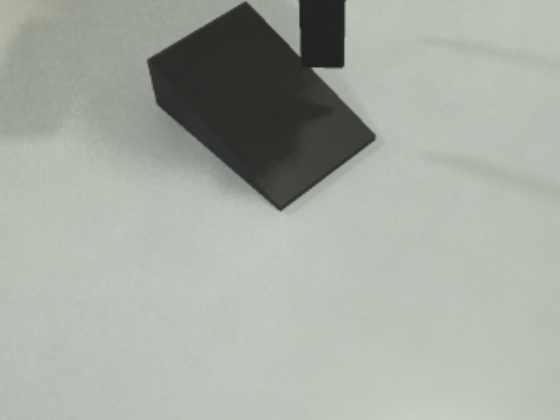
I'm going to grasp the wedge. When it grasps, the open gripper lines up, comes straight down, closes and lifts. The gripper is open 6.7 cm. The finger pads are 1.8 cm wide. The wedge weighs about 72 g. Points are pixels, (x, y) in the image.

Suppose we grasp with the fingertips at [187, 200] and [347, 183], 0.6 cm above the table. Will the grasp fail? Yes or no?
Yes
